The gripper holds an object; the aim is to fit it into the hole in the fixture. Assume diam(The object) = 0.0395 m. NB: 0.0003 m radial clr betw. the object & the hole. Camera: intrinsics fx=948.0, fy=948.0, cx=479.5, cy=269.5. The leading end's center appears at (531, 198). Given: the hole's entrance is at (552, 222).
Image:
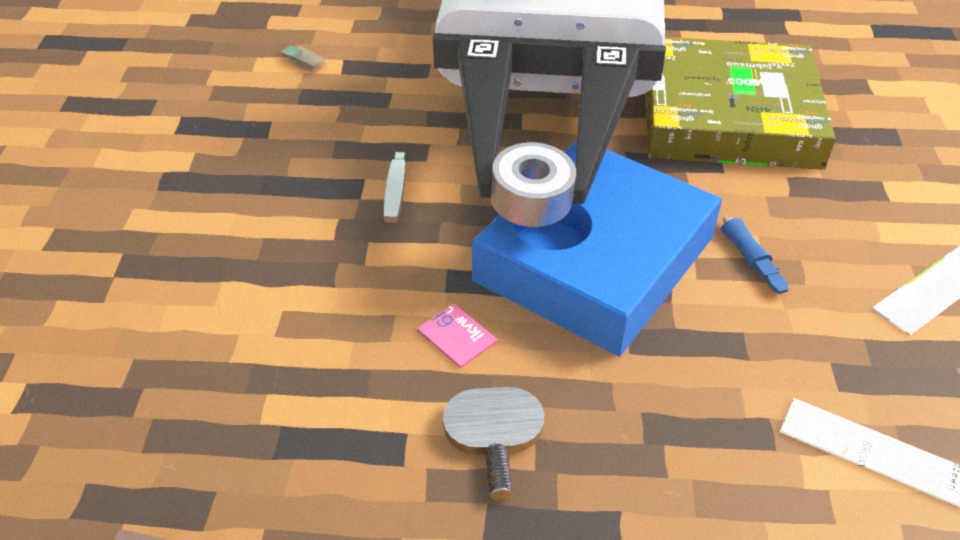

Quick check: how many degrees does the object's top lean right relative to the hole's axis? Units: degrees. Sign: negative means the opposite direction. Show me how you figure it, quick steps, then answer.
Leading end at (531, 198)
10 mm back along its center line: (533, 182)
If it were straight, that would be at (532, 182)
The difference has a component of 0.6 px right
At about 2.1 px/mm, that's 0.6 / 2.1 = 0.3 mm
Its top leans asin(0.3 / 10) = 2° that way, so its leading end points left
Final answer: 2

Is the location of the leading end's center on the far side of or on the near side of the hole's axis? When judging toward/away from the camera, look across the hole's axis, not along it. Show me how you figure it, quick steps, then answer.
Leading end at (531, 198), hole at (552, 222)
Gap along the axis ≈ 19.1 mm
Pushed straight in, it lands at (529, 227)
Its miss has a component of 6.3 px to the near side
Scale that way ≈ 1.36 px/mm
Offset = 6.3 / 1.36 = 4.6 mm
Final answer: Near side

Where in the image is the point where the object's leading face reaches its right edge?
(572, 201)

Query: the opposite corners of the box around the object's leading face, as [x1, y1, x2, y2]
[490, 171, 571, 226]

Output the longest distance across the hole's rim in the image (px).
80

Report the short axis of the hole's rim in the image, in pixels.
54

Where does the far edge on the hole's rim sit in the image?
(554, 196)

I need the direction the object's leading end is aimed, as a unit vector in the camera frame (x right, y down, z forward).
[-0.03, 0.68, 0.73]
